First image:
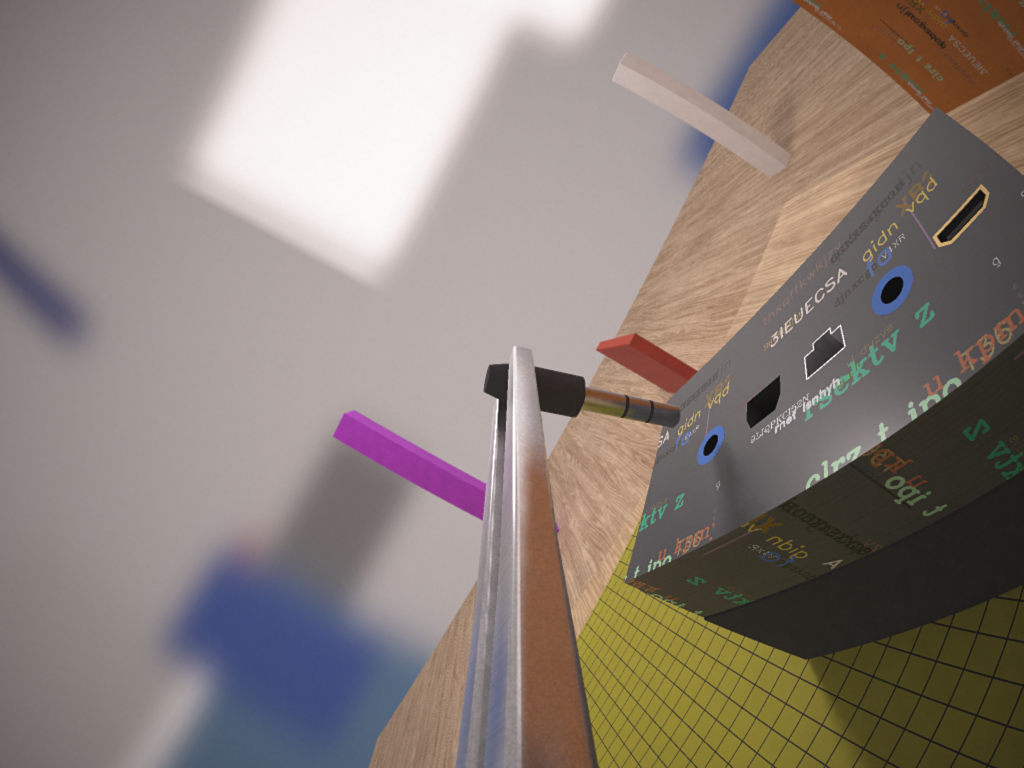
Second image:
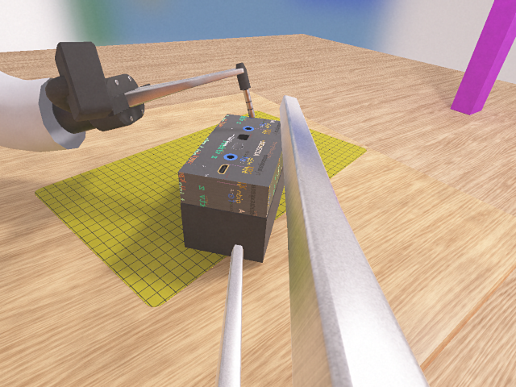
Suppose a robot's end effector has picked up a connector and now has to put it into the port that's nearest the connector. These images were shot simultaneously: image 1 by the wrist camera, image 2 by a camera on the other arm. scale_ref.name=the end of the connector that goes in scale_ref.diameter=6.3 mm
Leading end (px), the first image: (676, 417)
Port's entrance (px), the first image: (710, 445)
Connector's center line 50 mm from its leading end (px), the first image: (503, 381)
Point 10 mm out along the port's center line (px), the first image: (682, 428)
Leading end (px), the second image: (252, 117)
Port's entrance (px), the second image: (248, 128)
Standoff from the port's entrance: 12 mm
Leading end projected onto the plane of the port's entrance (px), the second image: (251, 128)
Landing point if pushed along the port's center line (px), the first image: (709, 436)

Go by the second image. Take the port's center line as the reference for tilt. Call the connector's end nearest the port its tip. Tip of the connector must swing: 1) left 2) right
1

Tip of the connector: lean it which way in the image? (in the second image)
Left

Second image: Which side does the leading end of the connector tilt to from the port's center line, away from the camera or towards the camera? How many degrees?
Towards, 9°

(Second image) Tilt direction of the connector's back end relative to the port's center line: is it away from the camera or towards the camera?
Away
